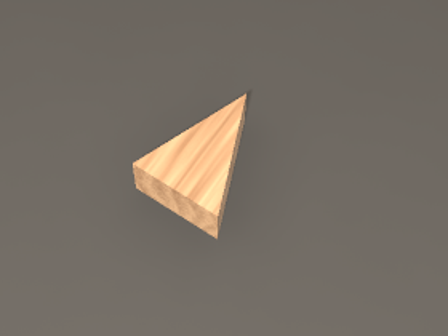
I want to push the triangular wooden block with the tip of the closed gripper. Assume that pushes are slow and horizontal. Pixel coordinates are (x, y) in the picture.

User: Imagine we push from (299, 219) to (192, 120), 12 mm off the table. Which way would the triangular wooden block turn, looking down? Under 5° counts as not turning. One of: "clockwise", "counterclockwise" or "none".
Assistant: counterclockwise
